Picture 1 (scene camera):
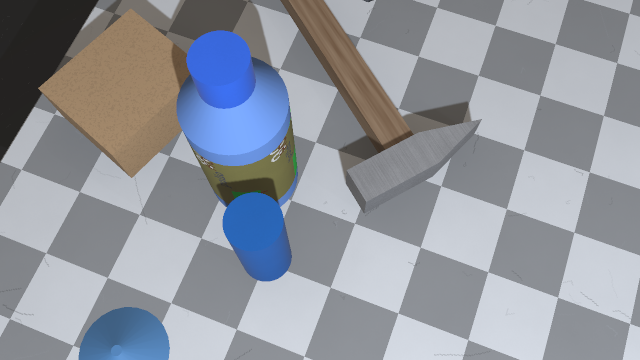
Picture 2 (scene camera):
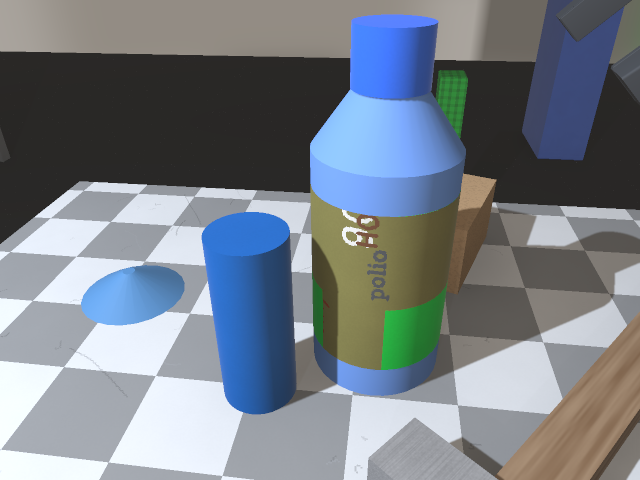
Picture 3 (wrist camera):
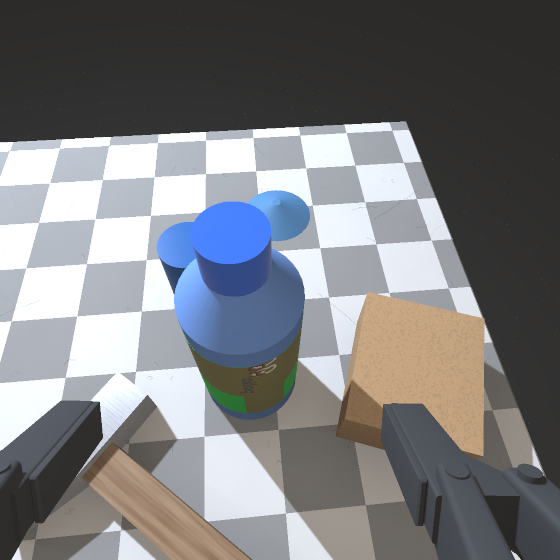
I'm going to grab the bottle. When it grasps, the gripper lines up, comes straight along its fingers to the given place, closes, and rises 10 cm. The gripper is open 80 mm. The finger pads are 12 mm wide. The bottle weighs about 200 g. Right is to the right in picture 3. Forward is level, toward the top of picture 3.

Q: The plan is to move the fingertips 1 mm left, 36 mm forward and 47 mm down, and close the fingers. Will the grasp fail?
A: Yes

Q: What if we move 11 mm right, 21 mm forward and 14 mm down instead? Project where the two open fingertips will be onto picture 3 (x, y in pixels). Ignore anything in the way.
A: (161, 368) and (395, 370)

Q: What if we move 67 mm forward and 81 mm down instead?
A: (183, 330) and (333, 331)

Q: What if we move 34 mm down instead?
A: (135, 444) and (361, 446)

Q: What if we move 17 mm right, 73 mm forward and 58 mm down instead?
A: (210, 299) and (371, 301)

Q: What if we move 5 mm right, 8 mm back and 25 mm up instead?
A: (77, 426) and (431, 428)

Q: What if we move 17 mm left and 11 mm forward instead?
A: (52, 383) and (319, 385)
